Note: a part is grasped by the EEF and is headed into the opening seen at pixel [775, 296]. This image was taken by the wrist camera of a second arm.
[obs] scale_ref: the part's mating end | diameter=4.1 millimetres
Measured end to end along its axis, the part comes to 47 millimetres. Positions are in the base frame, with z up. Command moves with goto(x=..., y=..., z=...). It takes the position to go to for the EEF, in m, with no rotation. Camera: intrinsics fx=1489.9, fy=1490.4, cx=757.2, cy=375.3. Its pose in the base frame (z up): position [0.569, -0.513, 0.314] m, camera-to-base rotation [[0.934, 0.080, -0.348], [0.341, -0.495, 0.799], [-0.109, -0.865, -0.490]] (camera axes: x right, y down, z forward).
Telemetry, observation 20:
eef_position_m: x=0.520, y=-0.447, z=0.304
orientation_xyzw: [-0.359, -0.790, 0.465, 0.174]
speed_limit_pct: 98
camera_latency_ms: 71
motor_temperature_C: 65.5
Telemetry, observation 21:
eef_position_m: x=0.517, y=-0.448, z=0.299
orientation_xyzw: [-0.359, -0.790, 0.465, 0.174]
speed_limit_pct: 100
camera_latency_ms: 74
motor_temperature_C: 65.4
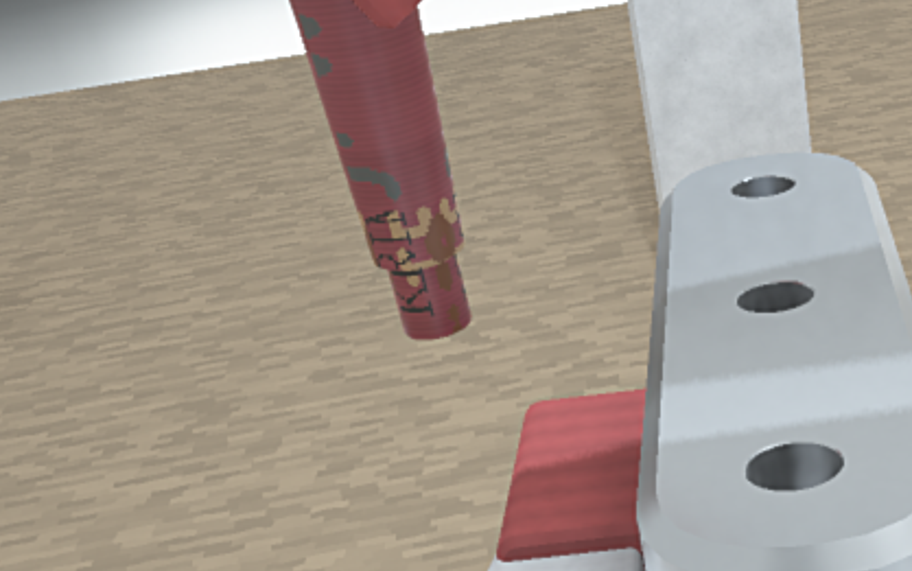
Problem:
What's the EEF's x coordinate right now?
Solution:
0.517
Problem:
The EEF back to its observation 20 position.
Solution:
goto(x=0.520, y=-0.447, z=0.304)
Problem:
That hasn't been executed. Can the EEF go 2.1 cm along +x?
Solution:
goto(x=0.538, y=-0.448, z=0.299)
